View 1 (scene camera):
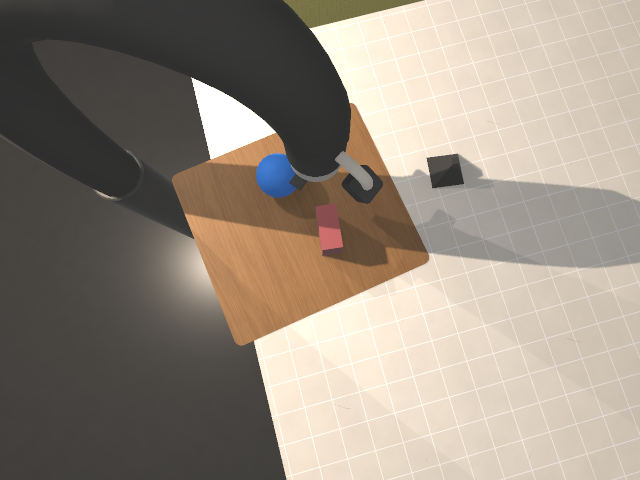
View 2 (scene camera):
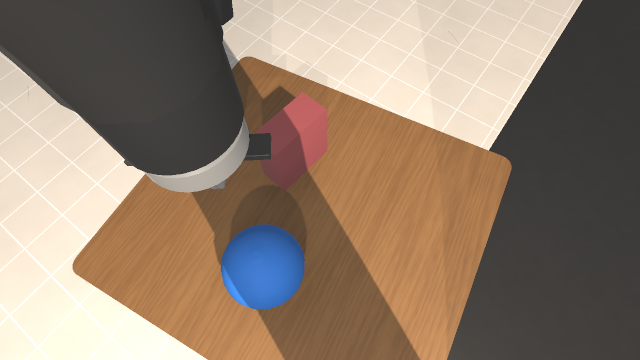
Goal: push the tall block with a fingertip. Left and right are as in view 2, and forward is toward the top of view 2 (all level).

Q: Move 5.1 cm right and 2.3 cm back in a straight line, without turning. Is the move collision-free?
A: Yes.
